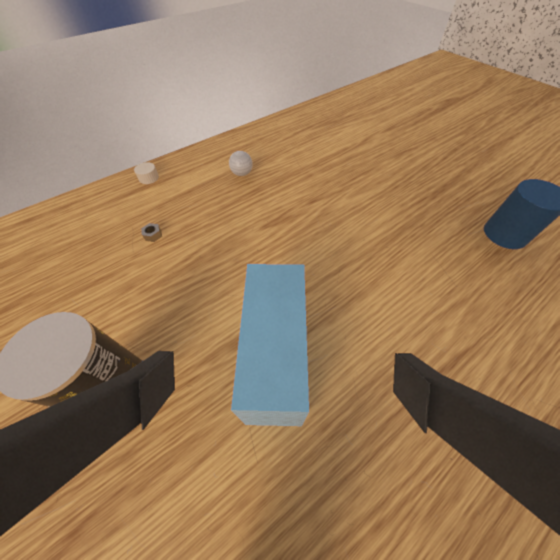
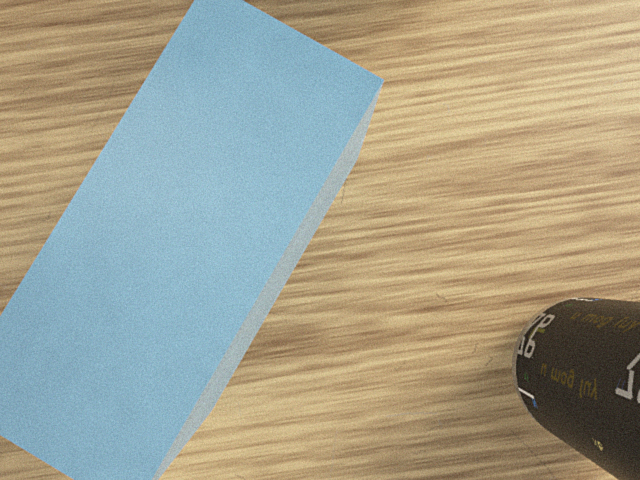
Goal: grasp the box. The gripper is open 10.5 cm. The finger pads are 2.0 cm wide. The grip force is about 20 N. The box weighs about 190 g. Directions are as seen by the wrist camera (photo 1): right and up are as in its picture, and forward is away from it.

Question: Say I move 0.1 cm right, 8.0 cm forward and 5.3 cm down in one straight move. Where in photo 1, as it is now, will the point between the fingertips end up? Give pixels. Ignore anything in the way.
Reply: (283, 405)

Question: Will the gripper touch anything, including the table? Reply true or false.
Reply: false
